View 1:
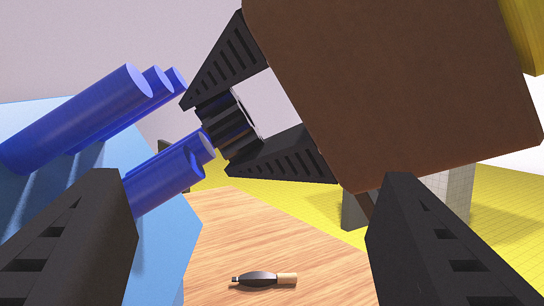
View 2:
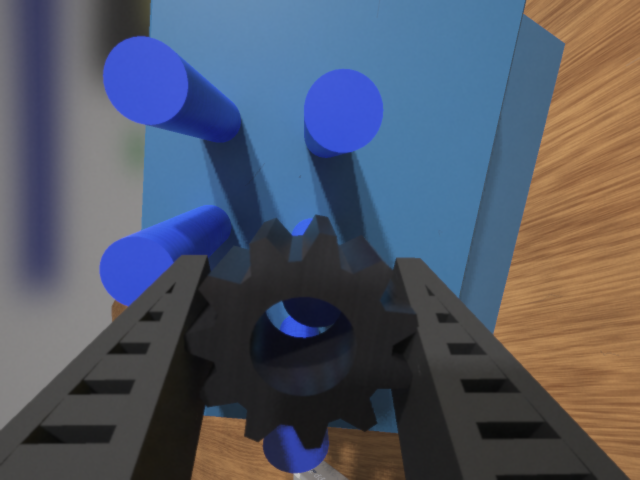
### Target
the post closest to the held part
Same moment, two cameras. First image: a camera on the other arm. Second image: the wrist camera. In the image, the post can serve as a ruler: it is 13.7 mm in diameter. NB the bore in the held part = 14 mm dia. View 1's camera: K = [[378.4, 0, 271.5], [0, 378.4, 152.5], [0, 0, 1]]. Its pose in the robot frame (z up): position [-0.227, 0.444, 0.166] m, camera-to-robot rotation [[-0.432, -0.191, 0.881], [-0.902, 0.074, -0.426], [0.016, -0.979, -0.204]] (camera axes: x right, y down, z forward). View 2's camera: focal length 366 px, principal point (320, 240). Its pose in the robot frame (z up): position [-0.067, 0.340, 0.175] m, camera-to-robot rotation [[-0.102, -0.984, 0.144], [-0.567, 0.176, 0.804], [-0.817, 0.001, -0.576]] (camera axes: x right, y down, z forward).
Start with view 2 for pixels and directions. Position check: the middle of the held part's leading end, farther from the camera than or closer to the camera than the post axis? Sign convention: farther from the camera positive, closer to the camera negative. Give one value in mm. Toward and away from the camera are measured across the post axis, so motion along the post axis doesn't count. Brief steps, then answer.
View 2: leading end at (303, 300), post at (317, 293)
View 1: leading end at (213, 133), post at (207, 144)
Let g be the gap along the axis, d the offset away from view 2's camera, and s the offset to the right in view 2
s ≈ -2.6 mm
In view 2 it looks 0.9 mm out along the axis: 0.34 g + 0.94 d + 0.05 s = 0.9
In view 1 it looks 4.9 mm out along the axis: 0.98 g - 0.21 d + 0.06 s = 4.9
Solving: g = 5.0 mm, d = -0.7 mm
Answer: -0.7
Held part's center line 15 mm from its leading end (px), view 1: (242, 115)
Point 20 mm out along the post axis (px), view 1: (246, 121)
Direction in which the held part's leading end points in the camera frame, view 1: [-0.86, 0.51, 0.08]
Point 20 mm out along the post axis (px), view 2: (322, 344)
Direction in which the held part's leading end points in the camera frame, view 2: [-0.04, -0.20, 0.98]
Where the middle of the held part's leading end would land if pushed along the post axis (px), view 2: (303, 290)
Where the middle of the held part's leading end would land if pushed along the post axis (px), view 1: (204, 139)
